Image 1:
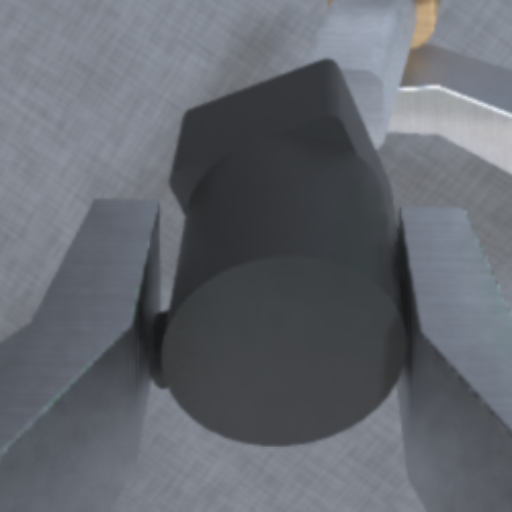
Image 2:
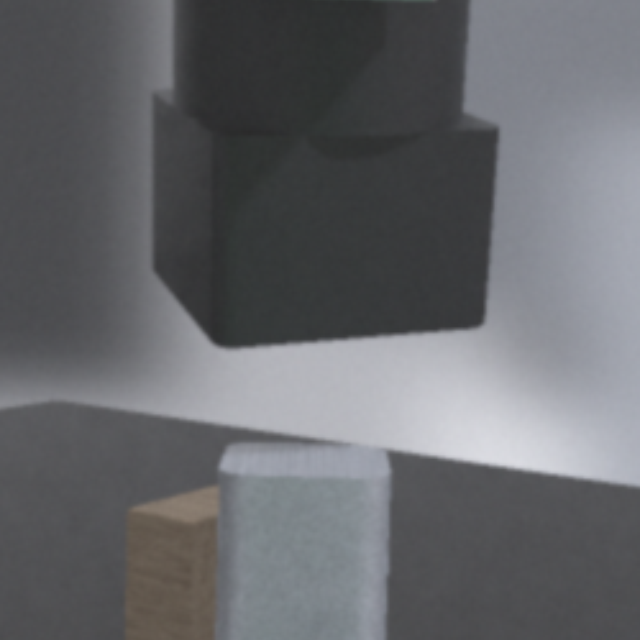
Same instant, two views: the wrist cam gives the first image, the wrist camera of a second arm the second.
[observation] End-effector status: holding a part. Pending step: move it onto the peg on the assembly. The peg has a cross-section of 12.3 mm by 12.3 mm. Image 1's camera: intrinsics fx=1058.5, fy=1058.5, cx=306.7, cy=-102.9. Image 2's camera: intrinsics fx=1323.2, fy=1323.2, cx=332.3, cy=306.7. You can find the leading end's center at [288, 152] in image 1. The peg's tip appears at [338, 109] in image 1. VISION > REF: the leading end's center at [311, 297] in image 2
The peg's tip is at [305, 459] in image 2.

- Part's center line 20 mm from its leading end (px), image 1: [286, 249]
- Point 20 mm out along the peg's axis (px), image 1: [307, 191]
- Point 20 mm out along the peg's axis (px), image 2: [313, 188]
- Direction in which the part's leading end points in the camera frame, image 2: [-0.04, 0.95, 0.30]
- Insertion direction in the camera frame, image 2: [-0.03, 1.00, 0.09]
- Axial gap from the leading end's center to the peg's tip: 1.2 cm
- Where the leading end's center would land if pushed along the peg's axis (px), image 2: [306, 448]
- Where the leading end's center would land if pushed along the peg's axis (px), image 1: [307, 107]
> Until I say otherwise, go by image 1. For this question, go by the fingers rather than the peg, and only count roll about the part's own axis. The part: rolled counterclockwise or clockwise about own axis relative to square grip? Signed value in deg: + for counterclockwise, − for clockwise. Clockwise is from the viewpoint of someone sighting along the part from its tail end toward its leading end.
24
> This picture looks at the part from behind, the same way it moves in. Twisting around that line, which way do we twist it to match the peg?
Clockwise.
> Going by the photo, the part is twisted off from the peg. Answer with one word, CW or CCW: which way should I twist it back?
CW
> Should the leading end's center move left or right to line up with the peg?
Right
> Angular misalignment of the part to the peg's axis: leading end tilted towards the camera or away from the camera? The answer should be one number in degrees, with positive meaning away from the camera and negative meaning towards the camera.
5
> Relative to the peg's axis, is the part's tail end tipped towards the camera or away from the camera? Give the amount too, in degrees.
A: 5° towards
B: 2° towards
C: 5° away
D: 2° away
A
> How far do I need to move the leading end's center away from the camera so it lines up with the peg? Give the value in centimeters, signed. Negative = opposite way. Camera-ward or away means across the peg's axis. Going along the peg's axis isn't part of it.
-0.2
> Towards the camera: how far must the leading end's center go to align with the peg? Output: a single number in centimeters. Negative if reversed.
0.2
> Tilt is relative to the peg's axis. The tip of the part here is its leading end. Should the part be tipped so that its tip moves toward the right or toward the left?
Its tip should move toward the right.
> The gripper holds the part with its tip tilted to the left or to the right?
The tip is tilted to the left.
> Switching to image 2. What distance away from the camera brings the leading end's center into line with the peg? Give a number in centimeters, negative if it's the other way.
-0.4
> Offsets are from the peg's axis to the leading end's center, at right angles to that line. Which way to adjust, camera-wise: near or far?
Near.
